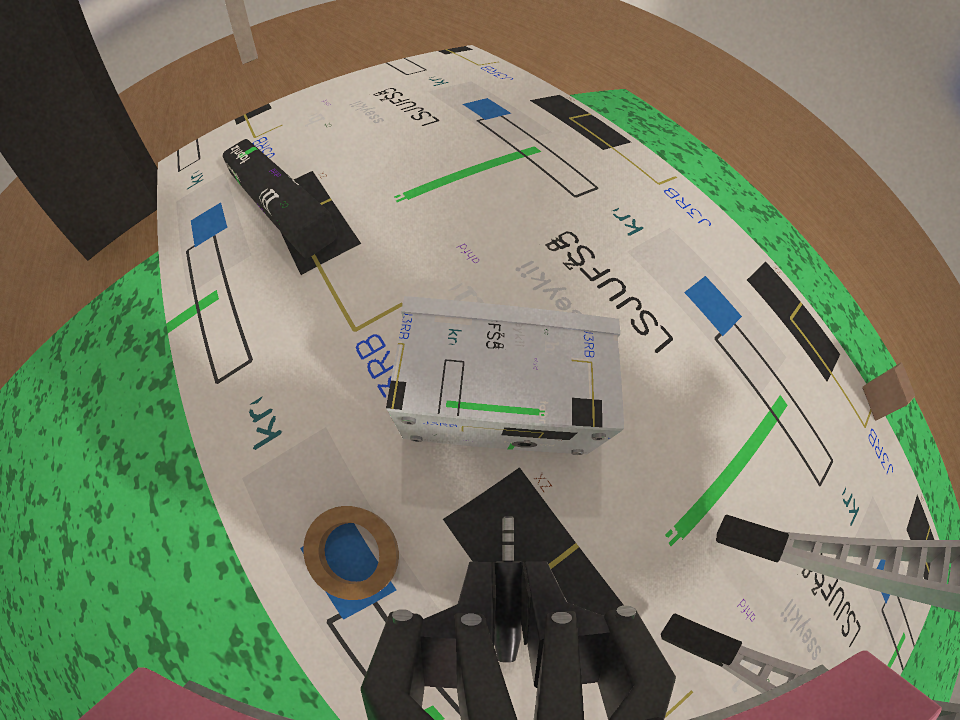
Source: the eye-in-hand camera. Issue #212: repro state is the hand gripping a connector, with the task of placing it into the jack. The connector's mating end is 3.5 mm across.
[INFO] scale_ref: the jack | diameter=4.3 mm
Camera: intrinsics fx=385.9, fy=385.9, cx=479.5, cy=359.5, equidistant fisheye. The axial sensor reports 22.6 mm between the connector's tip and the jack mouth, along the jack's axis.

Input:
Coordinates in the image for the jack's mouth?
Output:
(524, 444)
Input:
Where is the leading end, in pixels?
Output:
(508, 516)
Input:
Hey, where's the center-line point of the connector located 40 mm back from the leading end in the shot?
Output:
(507, 643)
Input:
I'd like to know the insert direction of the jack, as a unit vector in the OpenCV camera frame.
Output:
[0.08, -0.90, 0.43]
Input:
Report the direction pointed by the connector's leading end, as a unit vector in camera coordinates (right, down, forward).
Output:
[0.02, -0.89, 0.46]
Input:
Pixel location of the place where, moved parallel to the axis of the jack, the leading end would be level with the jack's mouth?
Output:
(512, 445)
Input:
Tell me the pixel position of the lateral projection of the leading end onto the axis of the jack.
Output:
(520, 517)
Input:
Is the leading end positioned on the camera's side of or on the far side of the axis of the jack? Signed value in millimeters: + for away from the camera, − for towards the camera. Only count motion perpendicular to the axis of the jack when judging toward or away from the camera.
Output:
2.3
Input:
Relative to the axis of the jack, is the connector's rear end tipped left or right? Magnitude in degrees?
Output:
Right, 4°
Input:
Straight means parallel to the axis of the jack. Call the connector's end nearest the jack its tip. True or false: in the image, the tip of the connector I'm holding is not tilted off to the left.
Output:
False
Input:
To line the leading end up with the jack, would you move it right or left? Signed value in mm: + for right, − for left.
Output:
3.6
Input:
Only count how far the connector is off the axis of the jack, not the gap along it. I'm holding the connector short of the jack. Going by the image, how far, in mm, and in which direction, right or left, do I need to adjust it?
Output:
3.6 mm, right
